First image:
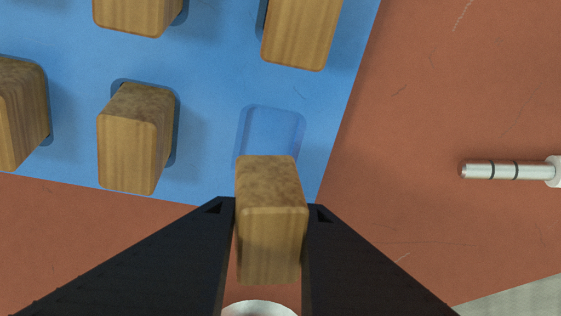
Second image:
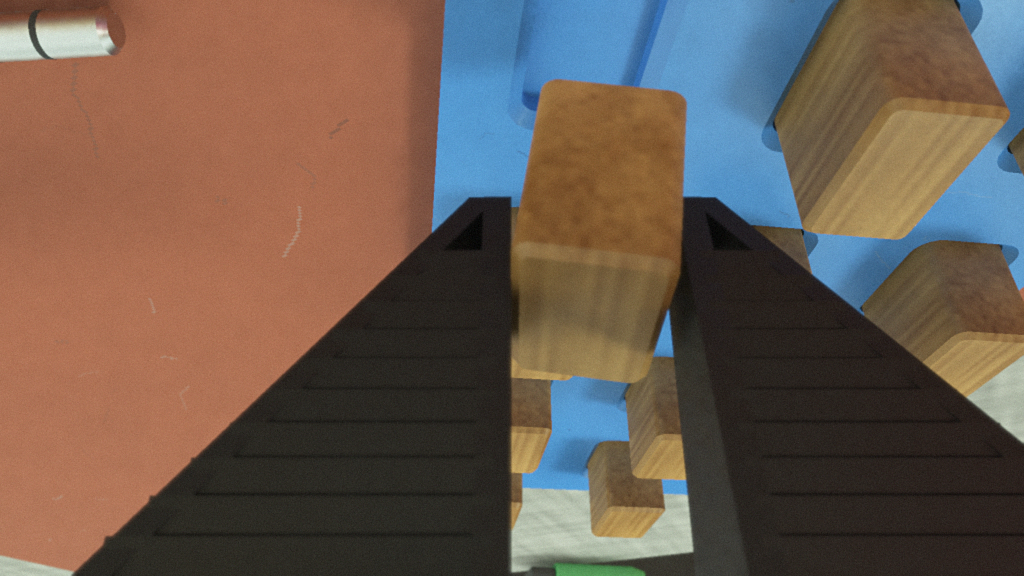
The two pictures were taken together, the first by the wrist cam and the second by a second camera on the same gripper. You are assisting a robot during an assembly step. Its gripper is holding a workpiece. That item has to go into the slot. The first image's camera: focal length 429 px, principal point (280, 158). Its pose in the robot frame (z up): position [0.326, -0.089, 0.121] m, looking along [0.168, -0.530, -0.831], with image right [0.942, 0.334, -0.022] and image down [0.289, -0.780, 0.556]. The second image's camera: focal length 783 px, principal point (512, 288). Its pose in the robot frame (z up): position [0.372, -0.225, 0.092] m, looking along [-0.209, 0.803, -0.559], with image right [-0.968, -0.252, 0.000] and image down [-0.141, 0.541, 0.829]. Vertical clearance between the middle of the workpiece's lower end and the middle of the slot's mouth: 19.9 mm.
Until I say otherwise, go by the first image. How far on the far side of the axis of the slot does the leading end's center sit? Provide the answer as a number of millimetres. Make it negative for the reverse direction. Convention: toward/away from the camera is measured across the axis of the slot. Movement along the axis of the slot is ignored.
+1.1

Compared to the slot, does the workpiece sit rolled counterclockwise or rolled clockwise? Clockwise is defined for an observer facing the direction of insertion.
counterclockwise

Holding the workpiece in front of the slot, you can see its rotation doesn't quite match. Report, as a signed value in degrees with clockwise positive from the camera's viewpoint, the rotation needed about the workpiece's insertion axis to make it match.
+7 degrees

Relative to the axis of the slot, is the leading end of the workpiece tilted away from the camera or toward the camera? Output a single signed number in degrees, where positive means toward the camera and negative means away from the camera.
-1

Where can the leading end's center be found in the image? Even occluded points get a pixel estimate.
(262, 190)

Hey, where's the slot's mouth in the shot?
(266, 148)

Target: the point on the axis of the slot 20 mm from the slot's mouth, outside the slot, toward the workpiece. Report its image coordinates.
(263, 187)

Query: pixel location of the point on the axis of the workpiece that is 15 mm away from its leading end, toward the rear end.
(267, 226)

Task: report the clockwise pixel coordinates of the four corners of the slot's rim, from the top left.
(247, 108), (301, 118), (283, 185), (235, 176)

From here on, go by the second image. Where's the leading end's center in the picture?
(604, 157)

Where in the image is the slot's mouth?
(592, 54)

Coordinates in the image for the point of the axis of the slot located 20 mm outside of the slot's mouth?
(602, 165)

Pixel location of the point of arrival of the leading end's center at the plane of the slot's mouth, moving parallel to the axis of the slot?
(594, 48)

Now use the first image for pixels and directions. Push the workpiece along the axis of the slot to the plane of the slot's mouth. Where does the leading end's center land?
(265, 151)
